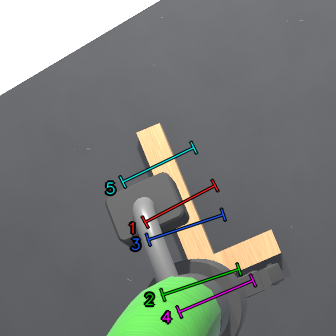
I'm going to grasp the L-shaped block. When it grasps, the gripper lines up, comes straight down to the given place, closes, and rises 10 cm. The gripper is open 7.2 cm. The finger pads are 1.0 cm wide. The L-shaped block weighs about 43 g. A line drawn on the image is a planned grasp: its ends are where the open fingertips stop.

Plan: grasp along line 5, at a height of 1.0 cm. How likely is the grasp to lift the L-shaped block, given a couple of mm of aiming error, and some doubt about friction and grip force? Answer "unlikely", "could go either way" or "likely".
likely
